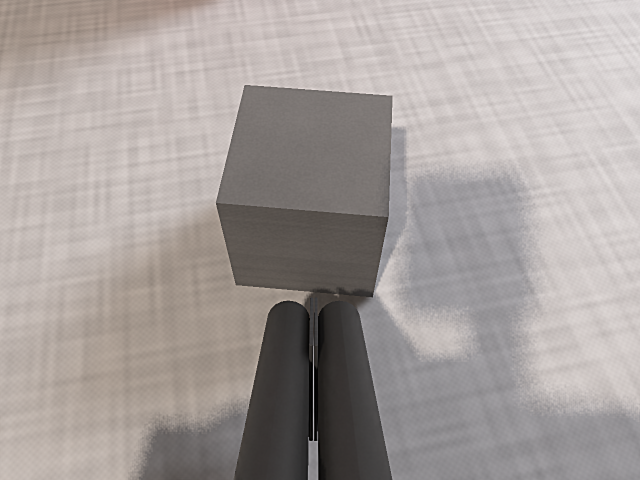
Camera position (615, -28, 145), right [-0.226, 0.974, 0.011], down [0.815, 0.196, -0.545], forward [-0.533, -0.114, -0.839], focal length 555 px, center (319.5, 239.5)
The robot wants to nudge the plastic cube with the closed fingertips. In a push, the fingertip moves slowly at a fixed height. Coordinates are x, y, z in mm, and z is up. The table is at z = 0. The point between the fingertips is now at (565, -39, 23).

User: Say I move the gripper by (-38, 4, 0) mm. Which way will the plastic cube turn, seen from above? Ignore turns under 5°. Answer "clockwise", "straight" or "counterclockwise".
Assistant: counterclockwise
